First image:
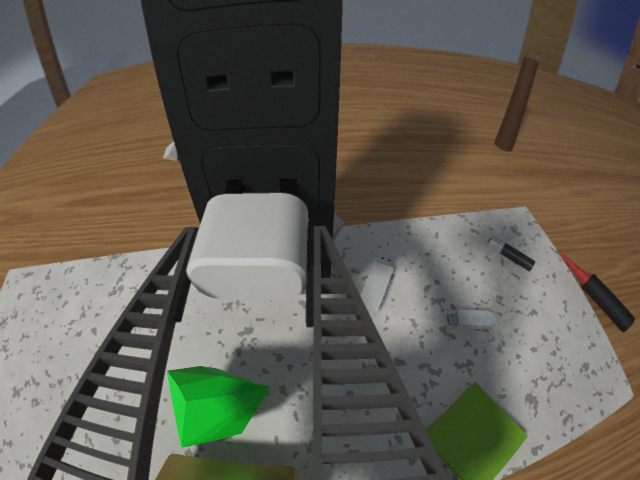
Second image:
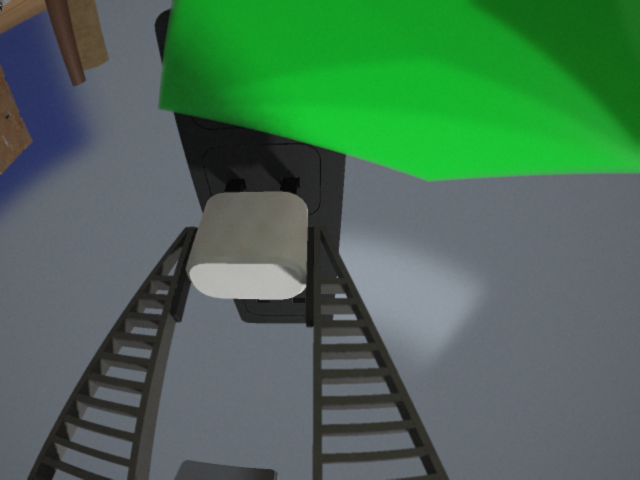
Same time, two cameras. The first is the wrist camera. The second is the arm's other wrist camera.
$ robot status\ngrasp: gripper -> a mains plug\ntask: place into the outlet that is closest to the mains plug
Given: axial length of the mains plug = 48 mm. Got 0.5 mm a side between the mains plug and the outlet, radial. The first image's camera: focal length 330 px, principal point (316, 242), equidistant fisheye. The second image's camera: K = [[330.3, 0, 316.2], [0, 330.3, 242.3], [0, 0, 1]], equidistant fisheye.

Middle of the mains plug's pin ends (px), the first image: (262, 185)
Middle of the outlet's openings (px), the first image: (261, 184)
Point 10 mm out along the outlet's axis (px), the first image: (258, 200)
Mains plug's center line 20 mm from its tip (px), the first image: (255, 219)
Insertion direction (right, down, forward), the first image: [0.01, -0.75, 0.66]
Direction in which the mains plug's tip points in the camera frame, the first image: [0.00, -0.75, 0.66]
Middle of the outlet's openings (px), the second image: (262, 183)
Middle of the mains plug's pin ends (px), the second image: (262, 183)
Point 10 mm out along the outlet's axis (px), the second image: (260, 199)
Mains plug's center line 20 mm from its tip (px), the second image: (255, 218)
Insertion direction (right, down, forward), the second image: [-0.01, -0.75, 0.66]
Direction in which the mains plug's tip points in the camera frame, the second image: [0.00, -0.75, 0.66]
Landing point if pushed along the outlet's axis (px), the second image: (262, 183)
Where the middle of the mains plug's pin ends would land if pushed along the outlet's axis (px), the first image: (262, 184)

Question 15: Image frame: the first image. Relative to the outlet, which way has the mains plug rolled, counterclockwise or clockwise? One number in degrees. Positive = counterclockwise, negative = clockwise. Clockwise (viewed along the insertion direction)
0

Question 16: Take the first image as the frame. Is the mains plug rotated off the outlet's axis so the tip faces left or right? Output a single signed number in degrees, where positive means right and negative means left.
-1

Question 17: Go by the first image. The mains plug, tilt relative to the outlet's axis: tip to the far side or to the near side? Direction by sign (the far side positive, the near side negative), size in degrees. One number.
0

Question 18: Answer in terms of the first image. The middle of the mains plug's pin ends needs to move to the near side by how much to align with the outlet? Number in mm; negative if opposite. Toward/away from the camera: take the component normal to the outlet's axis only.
0
